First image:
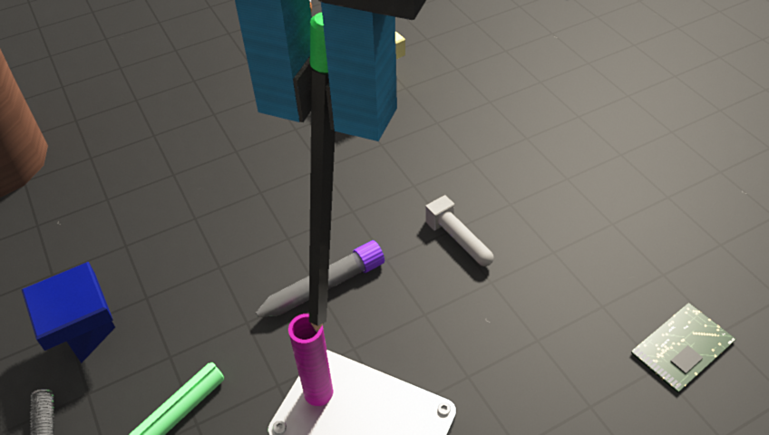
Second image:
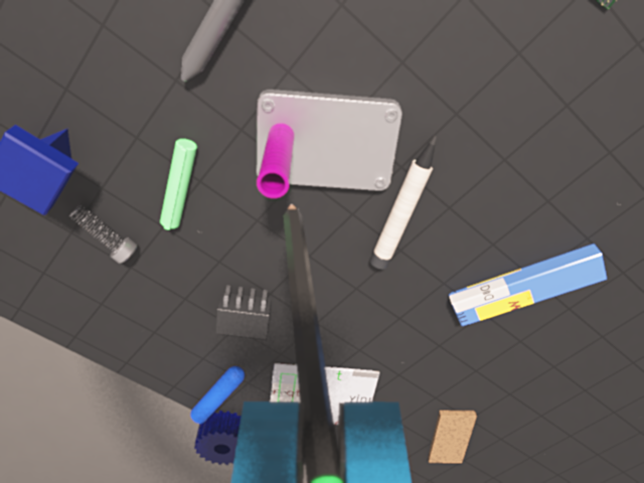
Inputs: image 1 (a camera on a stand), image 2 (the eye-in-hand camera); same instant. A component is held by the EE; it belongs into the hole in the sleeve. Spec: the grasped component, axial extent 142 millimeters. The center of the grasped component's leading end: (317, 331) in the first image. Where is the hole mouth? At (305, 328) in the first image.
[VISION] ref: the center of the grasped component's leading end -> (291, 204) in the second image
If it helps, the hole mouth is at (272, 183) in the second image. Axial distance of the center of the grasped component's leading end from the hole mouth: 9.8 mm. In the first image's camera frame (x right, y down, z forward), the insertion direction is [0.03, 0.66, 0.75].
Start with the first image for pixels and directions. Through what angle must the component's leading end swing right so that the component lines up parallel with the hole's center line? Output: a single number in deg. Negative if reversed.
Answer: 6
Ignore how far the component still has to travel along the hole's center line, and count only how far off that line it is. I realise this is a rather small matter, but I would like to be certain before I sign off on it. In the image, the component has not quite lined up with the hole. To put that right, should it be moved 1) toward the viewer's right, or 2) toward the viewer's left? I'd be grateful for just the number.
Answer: 2
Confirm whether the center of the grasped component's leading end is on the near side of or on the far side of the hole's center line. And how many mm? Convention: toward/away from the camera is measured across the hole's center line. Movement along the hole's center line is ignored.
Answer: near side, 9 mm
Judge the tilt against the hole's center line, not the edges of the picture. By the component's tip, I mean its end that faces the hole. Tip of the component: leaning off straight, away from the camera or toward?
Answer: Away
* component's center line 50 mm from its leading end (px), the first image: (319, 251)
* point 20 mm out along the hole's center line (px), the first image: (299, 300)
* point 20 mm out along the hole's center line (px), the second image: (268, 206)
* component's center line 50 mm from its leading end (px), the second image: (299, 272)
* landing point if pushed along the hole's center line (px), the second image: (292, 193)
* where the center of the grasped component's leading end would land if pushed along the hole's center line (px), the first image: (319, 344)
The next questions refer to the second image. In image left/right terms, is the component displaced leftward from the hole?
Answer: No
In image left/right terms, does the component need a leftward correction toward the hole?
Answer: Yes
